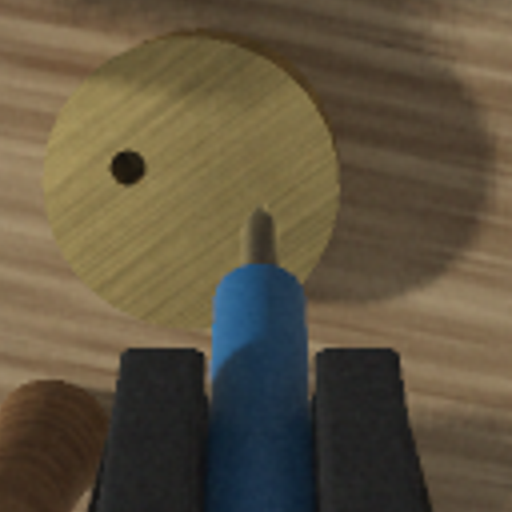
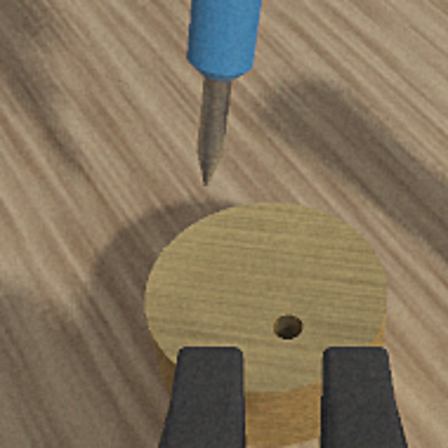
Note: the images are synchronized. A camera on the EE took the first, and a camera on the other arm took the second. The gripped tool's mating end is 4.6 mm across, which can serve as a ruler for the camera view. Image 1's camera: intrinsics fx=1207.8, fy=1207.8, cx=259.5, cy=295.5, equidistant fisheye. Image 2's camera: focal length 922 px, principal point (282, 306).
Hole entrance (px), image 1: (128, 168)
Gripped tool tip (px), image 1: (259, 203)
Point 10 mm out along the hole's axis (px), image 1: (117, 180)
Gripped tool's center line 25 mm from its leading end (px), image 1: (259, 310)
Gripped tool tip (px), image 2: (206, 185)
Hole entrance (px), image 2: (287, 327)
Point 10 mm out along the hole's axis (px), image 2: (285, 292)
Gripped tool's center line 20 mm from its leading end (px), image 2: (218, 78)
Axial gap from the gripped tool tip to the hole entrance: 20 mm
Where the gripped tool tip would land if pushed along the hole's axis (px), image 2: (217, 260)
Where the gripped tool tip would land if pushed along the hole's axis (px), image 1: (267, 175)
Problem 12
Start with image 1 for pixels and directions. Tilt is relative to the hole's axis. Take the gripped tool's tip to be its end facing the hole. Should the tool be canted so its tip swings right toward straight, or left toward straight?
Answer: Right
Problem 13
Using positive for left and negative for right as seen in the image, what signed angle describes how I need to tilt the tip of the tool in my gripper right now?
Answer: -3°
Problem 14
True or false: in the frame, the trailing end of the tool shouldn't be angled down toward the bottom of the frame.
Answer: True
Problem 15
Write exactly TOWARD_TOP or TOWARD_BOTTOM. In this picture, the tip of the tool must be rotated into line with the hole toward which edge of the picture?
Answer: TOWARD_BOTTOM
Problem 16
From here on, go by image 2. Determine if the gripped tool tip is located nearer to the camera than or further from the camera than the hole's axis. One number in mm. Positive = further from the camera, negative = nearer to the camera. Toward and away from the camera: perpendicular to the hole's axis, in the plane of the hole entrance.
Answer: 17
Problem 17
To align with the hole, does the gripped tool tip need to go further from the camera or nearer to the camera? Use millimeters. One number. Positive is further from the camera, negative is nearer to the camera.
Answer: -17
